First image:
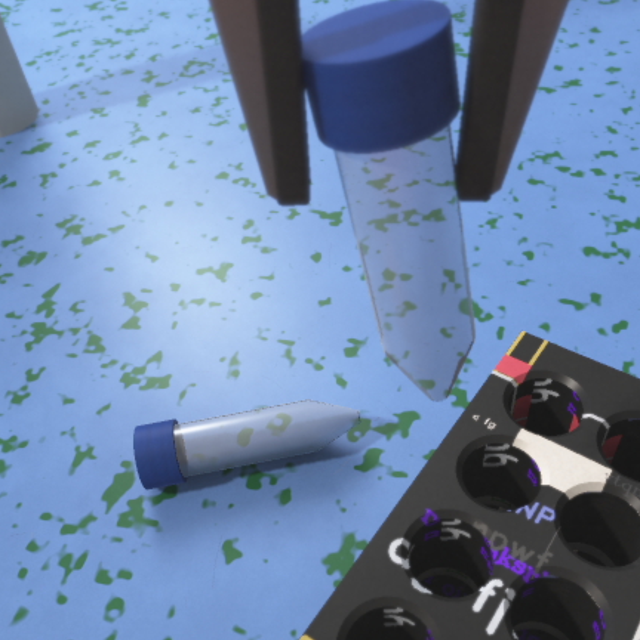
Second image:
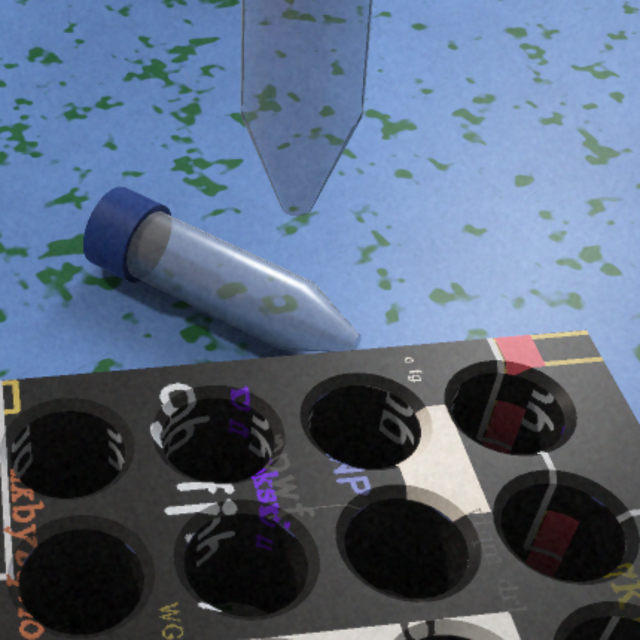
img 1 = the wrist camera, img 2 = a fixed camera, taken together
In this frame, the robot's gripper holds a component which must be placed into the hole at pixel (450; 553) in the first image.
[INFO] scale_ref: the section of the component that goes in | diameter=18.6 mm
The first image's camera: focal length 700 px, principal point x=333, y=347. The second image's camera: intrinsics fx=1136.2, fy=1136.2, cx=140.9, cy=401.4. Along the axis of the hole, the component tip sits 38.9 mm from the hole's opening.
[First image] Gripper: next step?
Tilt the component's upper end 9 degrees right and 3 degrees toward the camera, pivoting on its tip. Move the component 6 mm right and 17 mm toward the camera. Then push it straight in.
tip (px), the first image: x=438, y=393
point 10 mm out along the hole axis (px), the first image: x=452, y=533
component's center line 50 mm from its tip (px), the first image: x=401, y=191
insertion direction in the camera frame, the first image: [0.07, 0.67, 0.73]
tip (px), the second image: x=296, y=209
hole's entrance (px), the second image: x=218, y=433
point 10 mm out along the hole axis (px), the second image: x=221, y=394
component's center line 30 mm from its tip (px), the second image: x=305, y=23
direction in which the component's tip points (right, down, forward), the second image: [0.04, 0.79, 0.61]
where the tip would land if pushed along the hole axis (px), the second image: x=274, y=377
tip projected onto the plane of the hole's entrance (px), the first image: x=432, y=489
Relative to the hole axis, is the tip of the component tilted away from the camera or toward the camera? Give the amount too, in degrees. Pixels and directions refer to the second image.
toward, 9 degrees
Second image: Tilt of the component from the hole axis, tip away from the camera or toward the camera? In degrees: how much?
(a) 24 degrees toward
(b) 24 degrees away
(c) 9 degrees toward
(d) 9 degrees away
c
